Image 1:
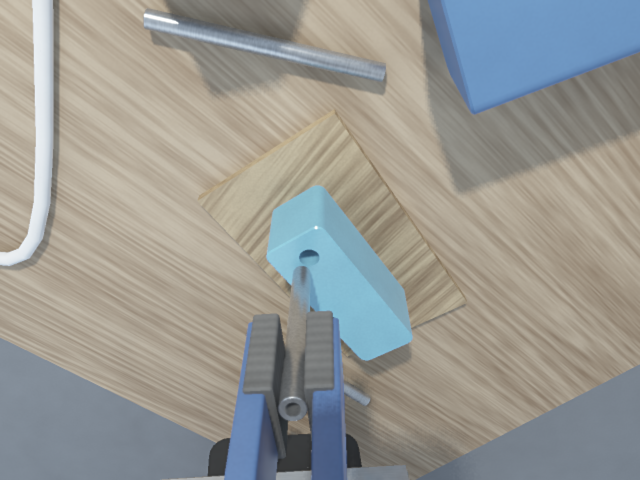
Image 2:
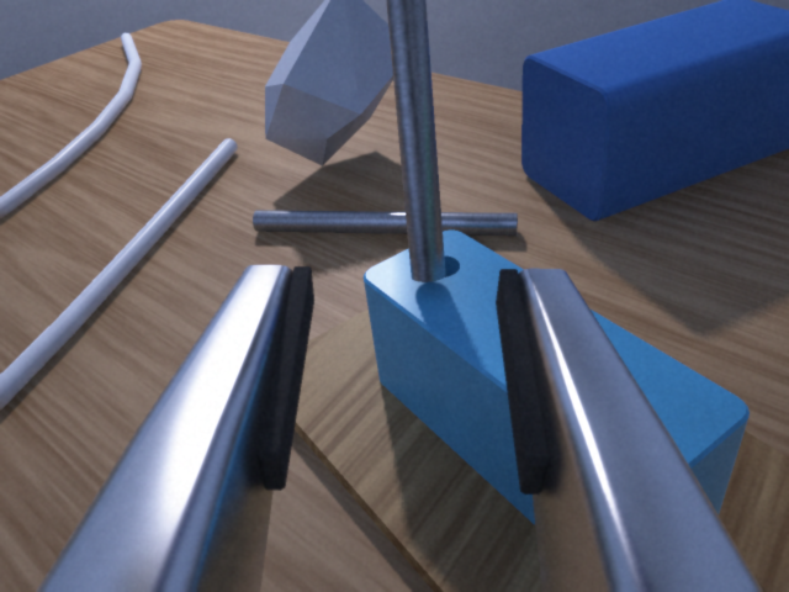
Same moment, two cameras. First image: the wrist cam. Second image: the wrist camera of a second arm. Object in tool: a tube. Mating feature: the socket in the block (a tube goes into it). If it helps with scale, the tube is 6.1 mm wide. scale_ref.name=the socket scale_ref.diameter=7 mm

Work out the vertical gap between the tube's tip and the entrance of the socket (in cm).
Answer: 0.2 cm
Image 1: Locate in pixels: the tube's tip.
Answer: (301, 274)
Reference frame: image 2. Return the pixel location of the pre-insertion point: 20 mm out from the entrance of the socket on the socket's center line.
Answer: (434, 169)
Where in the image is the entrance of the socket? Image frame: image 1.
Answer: (309, 257)
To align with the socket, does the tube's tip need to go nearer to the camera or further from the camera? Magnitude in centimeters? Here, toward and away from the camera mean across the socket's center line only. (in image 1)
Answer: Nearer, 0.6 cm
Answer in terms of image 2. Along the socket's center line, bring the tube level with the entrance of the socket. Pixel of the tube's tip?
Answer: (429, 285)
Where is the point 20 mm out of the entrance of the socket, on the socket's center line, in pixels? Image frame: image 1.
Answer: (307, 297)
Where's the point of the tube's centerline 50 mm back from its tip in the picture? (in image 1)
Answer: (296, 350)
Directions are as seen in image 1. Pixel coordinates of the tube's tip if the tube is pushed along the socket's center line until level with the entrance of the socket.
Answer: (301, 270)
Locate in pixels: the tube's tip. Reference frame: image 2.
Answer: (428, 276)
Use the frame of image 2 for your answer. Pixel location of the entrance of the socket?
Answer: (441, 266)
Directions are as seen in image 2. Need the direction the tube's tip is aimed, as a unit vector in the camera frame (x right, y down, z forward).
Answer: [0.09, 0.93, 0.35]
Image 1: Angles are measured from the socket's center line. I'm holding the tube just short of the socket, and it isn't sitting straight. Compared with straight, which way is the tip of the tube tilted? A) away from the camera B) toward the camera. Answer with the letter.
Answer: A
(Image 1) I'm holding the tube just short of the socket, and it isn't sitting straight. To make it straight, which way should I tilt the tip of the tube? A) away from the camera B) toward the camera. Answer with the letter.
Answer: B
